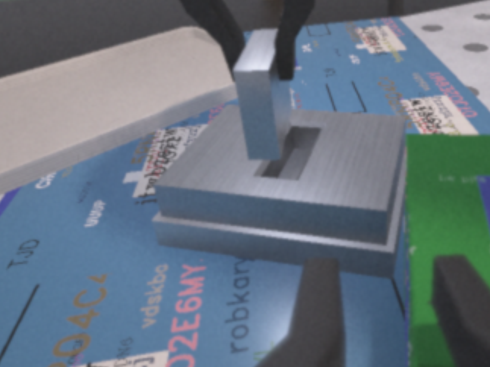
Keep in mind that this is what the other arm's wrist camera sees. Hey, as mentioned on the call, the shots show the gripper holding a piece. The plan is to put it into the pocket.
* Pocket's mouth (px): [293, 147]
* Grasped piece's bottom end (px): [272, 131]
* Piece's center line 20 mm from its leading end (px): [266, 88]
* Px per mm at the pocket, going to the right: 2.3
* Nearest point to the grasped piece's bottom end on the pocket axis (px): [290, 123]
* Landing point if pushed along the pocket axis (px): [275, 155]
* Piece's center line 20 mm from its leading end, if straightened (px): [266, 88]
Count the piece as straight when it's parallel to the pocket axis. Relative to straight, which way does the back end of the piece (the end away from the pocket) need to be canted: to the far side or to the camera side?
Far side
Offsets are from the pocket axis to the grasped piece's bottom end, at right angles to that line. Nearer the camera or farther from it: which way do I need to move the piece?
Farther from it.
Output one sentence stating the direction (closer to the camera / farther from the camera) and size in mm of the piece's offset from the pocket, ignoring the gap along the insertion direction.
The piece is 4.7 mm closer to the camera.
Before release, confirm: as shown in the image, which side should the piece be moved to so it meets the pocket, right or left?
Right
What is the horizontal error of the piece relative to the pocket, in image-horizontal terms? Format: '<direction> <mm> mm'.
left 7.9 mm
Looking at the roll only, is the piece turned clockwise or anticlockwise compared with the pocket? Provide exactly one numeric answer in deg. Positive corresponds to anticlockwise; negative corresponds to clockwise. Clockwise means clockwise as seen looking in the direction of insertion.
11
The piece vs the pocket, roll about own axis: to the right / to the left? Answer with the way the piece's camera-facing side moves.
Right
